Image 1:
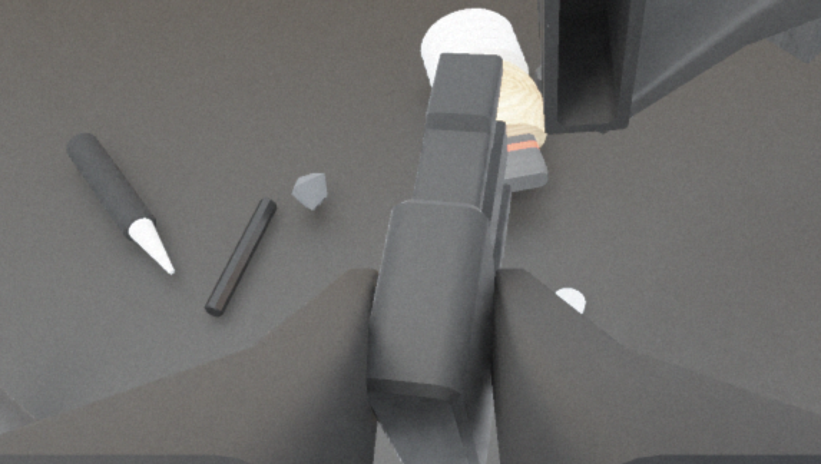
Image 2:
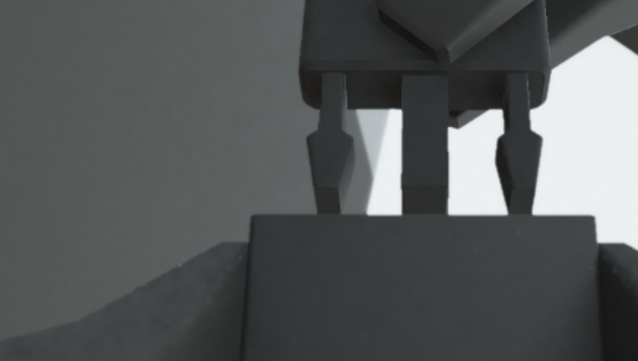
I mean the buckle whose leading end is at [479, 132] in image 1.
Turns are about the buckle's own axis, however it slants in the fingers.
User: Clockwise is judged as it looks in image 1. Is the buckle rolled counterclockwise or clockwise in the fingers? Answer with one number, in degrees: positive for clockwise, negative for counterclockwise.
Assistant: -6.4

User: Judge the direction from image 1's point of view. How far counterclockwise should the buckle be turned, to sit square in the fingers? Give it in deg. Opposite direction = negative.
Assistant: -6.4

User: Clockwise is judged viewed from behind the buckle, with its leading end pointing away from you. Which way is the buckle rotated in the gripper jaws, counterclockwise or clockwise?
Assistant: Counterclockwise

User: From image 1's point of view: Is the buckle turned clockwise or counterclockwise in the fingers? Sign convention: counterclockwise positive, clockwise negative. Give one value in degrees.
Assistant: 6.4

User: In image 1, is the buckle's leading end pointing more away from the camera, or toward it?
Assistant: Away
